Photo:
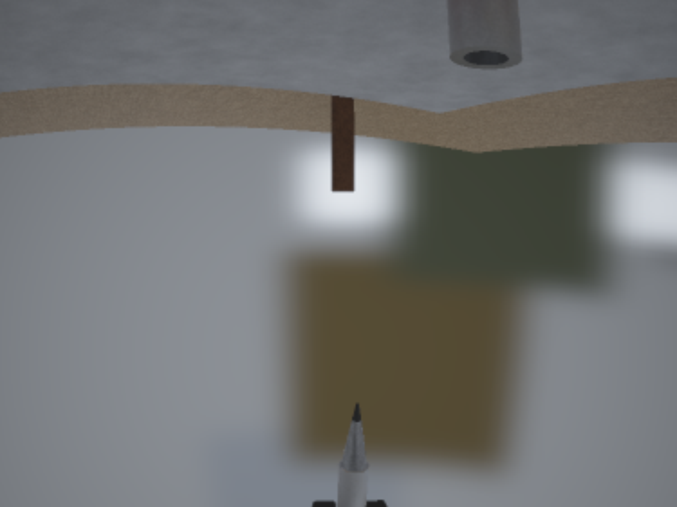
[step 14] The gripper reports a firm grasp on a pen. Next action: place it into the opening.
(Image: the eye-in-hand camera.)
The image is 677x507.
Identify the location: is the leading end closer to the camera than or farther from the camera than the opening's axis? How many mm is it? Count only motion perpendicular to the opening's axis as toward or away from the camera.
Closer, 11.9 mm
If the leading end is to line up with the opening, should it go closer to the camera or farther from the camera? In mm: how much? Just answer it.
Farther, 11.9 mm
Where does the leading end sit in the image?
(357, 403)
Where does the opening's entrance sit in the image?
(486, 58)
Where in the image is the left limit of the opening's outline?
(463, 57)
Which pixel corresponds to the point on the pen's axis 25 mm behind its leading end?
(352, 494)
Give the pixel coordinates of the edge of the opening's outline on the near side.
(488, 50)
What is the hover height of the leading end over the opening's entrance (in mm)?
80.4 mm
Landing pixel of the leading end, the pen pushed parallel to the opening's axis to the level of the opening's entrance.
(358, 39)
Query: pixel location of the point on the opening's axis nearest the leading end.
(476, 392)
